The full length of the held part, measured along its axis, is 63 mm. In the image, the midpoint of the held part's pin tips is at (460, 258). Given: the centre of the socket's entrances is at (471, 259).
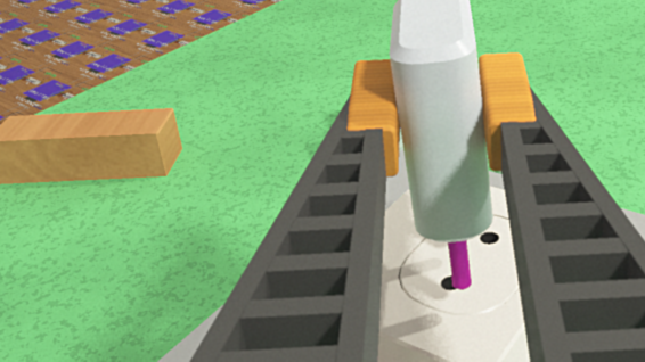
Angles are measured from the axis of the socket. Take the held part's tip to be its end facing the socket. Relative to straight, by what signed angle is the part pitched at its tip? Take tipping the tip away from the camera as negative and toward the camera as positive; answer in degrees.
+1.7°
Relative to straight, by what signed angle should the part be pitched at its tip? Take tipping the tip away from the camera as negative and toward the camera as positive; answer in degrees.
-1.7°
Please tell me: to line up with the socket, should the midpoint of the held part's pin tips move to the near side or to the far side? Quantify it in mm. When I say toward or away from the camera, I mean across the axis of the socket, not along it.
far side, 7.7 mm
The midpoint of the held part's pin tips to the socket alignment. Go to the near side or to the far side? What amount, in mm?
far side, 7.7 mm
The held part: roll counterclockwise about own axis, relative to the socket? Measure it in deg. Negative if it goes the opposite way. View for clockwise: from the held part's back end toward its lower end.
+33.5
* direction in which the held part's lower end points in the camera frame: [0.10, 0.92, 0.38]
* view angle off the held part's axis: 52.1°
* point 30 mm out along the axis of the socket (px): (464, 158)
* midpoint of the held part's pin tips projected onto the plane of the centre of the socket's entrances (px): (462, 281)
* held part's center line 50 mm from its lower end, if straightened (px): (446, 71)
